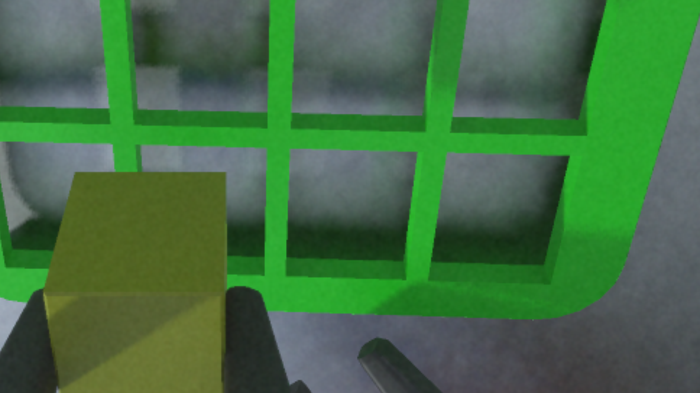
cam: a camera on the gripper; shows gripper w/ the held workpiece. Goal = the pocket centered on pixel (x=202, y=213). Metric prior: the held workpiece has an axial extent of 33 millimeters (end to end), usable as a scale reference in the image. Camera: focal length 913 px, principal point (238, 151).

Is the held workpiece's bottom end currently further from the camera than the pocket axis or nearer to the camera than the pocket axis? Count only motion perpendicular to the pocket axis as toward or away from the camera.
nearer
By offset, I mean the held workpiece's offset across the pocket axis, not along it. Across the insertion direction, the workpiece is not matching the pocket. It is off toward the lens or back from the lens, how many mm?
Toward the lens, 11.6 mm.
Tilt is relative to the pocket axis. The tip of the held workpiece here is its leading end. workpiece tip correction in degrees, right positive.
3
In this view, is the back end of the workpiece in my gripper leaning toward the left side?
No
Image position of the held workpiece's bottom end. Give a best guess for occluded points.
(155, 245)
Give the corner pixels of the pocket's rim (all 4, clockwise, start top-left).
(135, 144), (266, 148), (264, 275), (144, 272)
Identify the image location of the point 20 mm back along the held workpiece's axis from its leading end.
(146, 318)
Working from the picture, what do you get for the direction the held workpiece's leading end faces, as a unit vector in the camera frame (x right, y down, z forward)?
[0.00, -0.55, 0.84]
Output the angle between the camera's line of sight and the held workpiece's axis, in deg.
39
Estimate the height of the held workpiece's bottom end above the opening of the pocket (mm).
27.5
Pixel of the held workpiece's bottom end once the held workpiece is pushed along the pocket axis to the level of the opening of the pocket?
(171, 164)
